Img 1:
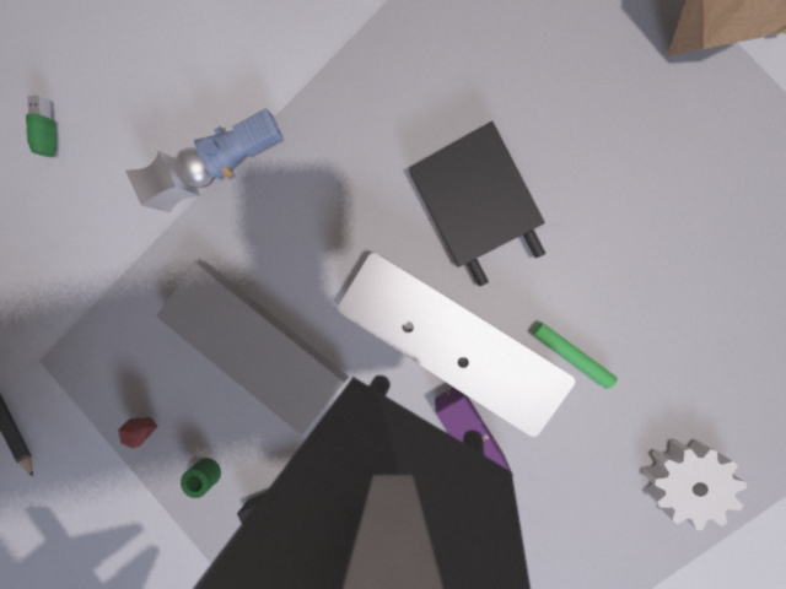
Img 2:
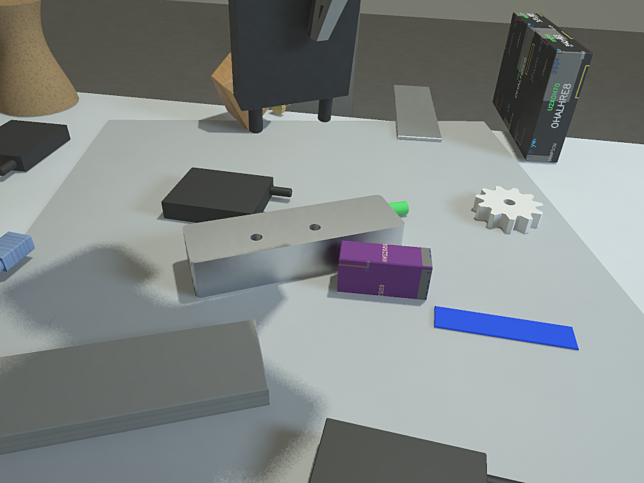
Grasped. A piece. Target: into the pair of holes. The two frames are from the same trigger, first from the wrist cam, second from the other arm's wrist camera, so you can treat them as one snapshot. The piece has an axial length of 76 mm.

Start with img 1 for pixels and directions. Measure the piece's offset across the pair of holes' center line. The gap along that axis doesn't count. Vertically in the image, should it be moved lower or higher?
Higher
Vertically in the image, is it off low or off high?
Low
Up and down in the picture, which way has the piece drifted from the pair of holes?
Down
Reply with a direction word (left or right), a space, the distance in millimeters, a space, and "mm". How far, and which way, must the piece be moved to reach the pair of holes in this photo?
right 4.3 mm
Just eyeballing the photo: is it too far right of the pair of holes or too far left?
It's too far left.
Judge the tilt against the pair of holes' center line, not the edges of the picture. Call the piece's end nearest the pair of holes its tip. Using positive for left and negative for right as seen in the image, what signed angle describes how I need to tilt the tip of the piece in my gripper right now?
7.1°
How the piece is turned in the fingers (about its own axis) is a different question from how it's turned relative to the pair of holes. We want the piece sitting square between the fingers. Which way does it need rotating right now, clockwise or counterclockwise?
It needs rotating counterclockwise, by 27.5°.
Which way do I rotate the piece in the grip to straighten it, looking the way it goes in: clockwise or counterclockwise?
counterclockwise
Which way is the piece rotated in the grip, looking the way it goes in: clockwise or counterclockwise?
clockwise
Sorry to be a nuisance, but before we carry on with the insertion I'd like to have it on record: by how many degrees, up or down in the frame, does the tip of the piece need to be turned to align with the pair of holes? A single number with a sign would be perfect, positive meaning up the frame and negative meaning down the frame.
-9.3°
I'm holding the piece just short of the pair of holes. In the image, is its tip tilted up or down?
Up
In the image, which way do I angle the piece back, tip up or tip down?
Tip down
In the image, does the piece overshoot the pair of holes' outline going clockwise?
No.
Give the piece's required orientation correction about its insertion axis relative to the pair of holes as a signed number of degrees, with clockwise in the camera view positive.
3.1°
